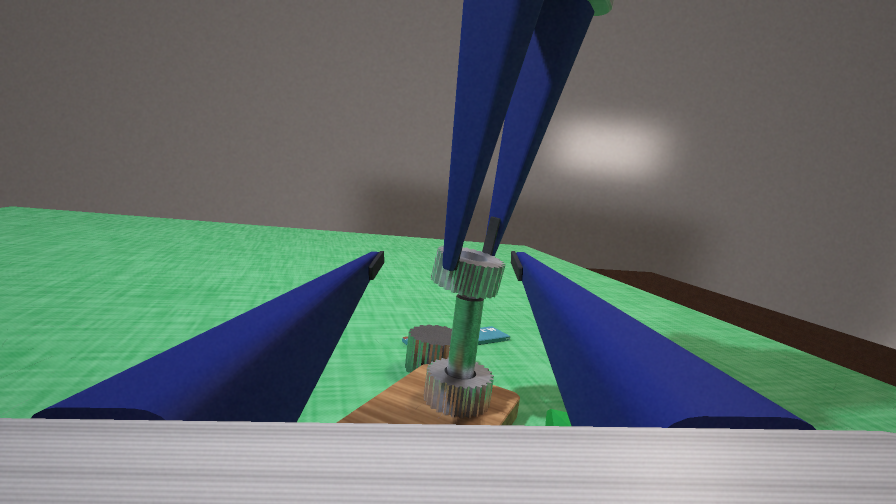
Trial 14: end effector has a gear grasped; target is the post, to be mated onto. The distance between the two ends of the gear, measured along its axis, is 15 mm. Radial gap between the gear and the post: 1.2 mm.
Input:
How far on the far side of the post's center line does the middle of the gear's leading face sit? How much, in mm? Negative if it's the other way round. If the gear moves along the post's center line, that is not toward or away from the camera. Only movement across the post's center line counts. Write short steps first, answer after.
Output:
Bottom at (464, 285), post at (470, 295)
Gap along the axis ≈ 3.8 mm
Pushed straight on, it lands at (463, 292)
Its miss has a component of 1.7 px away from the camera
Scale that way ≈ 0.54 px/mm
Offset = 1.7 / 0.54 = 3.1 mm
Answer: 3.1
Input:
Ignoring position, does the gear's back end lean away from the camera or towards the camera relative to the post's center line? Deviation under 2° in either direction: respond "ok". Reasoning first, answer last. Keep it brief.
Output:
If it were straight, the gear would be seen about 77° from end-on
It's seen about 73° from end-on
Its back end leans 77 - 73 = 4° towards the camera, so its bottom points away from the camera
Answer: Towards
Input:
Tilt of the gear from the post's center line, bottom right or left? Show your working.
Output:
Bottom at (464, 285)
10 mm back along its center line: (469, 265)
If it were straight, that would be at (466, 264)
The difference has a component of 2.6 px right
At about 2.13 px/mm, that's 2.6 / 2.13 = 1.2 mm
Its back end leans asin(1.2 / 10) = 7° that way, so its bottom points left
Answer: Left
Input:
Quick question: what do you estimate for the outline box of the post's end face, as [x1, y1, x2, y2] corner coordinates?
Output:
[458, 292, 482, 298]
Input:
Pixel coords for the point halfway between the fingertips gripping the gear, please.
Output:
(469, 264)
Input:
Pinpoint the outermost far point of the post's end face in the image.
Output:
(470, 292)
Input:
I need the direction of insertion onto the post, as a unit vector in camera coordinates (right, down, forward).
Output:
[-0.12, 0.98, 0.16]
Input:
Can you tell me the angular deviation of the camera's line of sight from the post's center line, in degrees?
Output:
75
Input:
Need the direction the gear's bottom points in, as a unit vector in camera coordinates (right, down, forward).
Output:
[-0.23, 0.95, 0.22]
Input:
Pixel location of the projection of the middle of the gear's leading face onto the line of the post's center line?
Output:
(471, 287)
